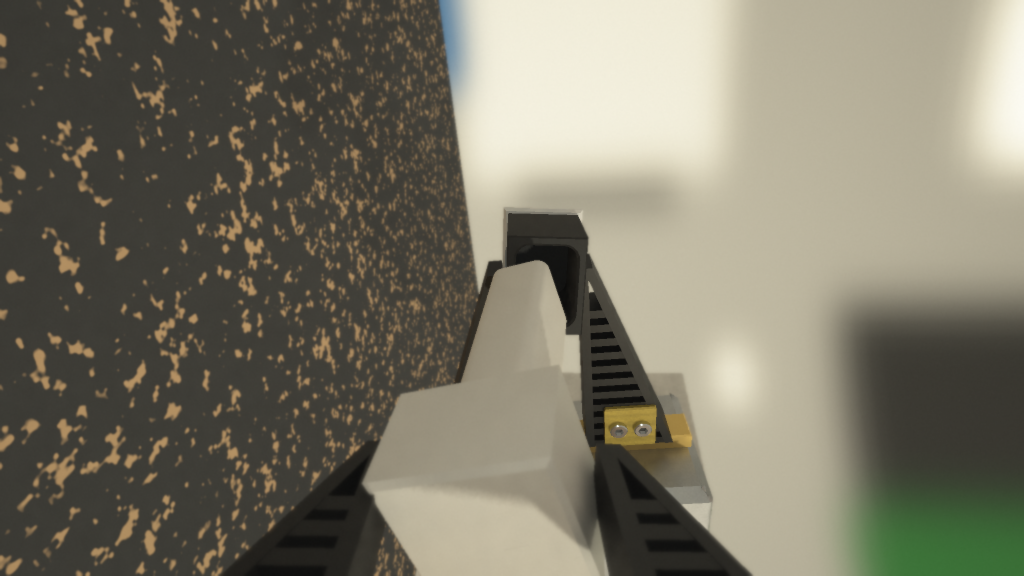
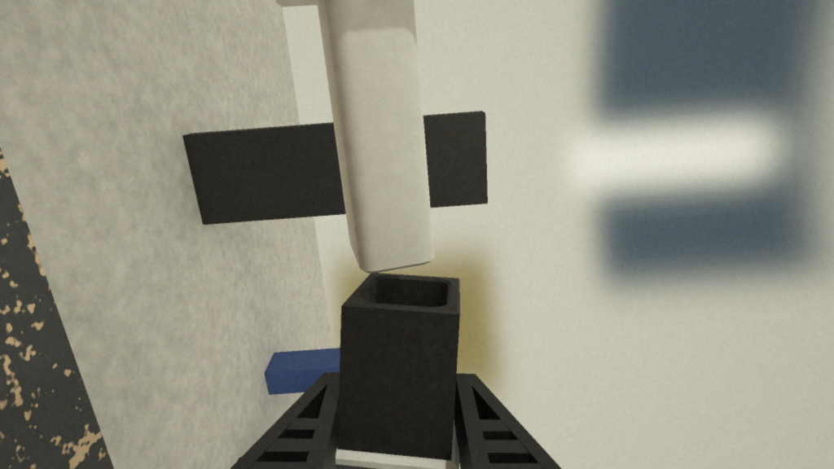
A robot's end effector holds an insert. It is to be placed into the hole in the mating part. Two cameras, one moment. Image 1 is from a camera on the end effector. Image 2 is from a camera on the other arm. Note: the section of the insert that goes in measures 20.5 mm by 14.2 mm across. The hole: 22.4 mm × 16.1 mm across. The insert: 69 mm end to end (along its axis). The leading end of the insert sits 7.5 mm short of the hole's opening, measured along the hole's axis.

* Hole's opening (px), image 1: (545, 287)
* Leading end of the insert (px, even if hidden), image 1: (530, 298)
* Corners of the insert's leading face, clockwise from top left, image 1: (494, 271), (543, 259), (565, 323), (518, 333)
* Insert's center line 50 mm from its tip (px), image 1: (503, 445)
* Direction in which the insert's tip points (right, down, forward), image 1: [0.13, -0.50, 0.85]
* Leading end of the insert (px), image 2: (389, 252)
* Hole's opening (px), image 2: (408, 289)
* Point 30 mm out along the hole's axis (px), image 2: (415, 139)
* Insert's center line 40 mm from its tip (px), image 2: (366, 39)
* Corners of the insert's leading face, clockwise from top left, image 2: (352, 242), (409, 233), (433, 262), (365, 274)
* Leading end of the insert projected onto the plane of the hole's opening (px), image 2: (388, 288)
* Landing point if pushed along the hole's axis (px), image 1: (529, 288)
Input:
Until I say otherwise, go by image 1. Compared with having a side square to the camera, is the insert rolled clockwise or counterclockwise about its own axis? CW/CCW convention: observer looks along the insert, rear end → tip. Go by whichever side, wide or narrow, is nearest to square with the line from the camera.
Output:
Counterclockwise
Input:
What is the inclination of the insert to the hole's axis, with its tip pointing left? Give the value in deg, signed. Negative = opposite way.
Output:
-8.0
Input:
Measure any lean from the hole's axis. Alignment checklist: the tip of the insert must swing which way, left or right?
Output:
left
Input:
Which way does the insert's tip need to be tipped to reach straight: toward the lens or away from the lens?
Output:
Away from the lens, by 10.5°.
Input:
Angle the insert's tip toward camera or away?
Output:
away
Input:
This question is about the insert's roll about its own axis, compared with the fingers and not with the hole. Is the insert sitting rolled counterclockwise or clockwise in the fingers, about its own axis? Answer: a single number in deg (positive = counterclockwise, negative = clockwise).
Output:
+20.4
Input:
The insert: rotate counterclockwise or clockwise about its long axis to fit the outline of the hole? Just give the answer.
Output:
Clockwise
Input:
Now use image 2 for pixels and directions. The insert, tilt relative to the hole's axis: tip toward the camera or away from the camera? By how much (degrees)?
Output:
Away, 10.7°
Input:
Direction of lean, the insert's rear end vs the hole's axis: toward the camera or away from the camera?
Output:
Toward
